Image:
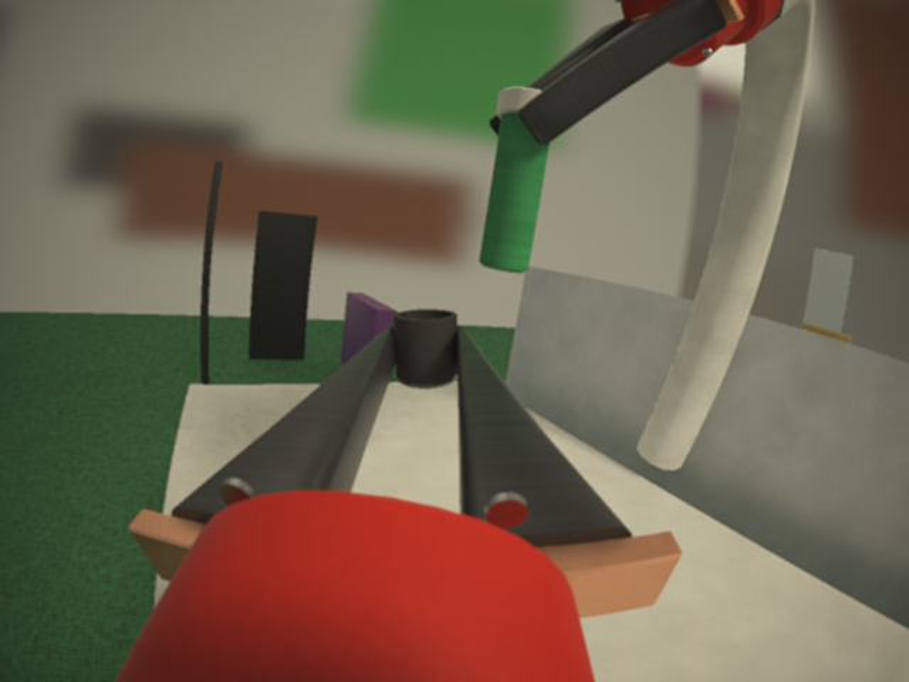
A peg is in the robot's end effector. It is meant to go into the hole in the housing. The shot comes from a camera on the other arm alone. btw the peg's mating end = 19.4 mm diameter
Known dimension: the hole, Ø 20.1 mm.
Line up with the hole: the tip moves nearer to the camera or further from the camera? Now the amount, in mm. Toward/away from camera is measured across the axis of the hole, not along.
Unclear from this view: somewhere between 13 mm nearer and 1 mm nearer. I'd look again from closer, or from another side.
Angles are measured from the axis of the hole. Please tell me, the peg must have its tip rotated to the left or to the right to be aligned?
To the right.
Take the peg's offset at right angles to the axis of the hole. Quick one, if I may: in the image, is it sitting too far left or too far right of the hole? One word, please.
right
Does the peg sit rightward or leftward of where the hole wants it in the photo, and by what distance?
Rightward, 29 mm
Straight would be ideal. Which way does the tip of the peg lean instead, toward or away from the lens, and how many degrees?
Away from the lens, 5°
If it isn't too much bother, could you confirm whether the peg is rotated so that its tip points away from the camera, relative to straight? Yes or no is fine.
Yes
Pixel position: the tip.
(502, 268)
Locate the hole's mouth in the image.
(425, 314)
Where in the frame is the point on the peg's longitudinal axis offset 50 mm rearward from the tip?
(523, 141)
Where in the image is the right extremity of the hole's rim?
(452, 314)
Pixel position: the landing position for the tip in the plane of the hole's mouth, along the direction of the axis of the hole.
(502, 311)
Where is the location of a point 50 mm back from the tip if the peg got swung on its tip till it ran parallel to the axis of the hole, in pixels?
(503, 141)
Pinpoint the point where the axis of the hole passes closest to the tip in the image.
(424, 269)
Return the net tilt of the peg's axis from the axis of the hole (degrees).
10°
